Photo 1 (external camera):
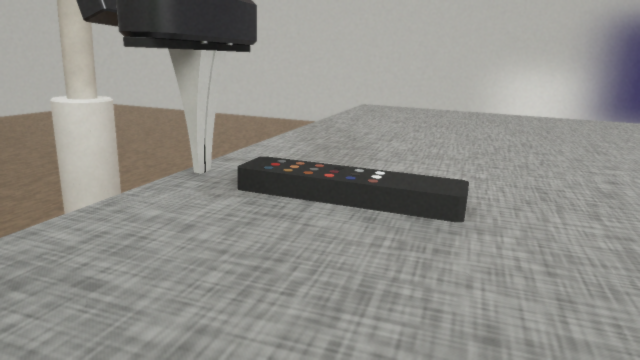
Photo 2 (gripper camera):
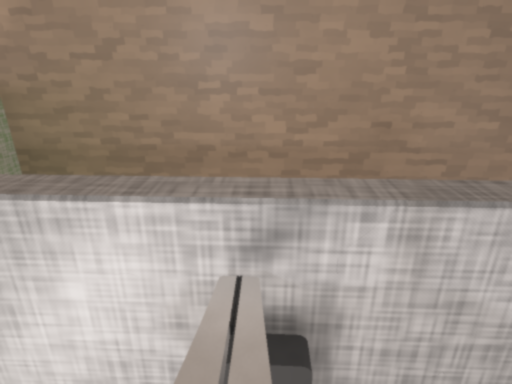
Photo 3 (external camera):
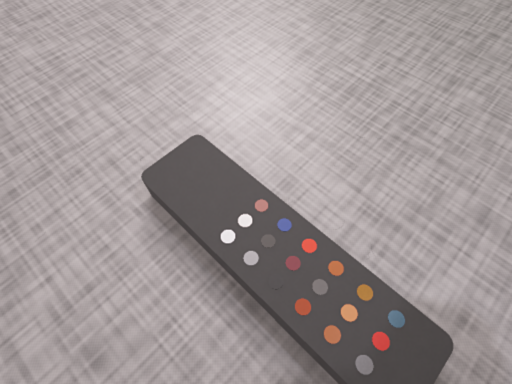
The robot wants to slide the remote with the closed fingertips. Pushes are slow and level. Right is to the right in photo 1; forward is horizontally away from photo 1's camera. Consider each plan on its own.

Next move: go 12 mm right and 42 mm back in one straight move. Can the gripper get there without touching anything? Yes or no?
Yes

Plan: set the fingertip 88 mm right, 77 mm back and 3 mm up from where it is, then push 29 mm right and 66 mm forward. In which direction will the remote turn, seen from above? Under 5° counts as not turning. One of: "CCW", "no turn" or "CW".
CW

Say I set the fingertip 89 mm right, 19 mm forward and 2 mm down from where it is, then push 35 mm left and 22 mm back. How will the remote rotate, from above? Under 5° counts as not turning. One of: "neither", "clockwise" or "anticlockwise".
anticlockwise

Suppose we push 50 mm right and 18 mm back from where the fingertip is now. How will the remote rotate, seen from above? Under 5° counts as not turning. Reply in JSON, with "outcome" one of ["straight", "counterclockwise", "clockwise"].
{"outcome": "straight"}

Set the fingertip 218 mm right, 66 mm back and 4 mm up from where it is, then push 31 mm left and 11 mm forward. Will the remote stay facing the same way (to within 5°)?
Yes.

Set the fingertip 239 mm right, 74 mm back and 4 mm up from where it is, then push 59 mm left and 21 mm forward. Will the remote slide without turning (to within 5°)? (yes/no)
yes

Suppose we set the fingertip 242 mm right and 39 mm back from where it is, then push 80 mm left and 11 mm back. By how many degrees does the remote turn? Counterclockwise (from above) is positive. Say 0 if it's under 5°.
-7

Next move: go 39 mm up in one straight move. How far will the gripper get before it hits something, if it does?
All the way

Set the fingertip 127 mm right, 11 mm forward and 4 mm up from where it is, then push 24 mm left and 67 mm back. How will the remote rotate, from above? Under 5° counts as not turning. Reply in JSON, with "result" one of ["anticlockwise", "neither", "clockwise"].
{"result": "anticlockwise"}

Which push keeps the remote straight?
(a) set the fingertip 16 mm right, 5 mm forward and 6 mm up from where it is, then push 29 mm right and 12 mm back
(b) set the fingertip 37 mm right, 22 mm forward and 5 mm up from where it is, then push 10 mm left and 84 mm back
(a)

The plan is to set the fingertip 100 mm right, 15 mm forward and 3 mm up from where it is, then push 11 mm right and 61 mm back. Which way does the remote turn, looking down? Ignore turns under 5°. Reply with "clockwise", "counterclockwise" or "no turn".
counterclockwise

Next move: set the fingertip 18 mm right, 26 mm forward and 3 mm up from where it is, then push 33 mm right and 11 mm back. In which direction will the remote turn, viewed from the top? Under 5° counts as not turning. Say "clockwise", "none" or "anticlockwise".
none

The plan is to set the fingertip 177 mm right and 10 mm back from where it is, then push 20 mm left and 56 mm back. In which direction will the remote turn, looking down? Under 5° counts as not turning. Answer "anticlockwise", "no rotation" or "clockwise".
clockwise

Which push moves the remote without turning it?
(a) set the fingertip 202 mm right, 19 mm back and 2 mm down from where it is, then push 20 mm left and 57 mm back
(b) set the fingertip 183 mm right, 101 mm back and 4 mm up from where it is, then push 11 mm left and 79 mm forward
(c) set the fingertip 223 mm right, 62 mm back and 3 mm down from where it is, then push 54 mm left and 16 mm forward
(c)
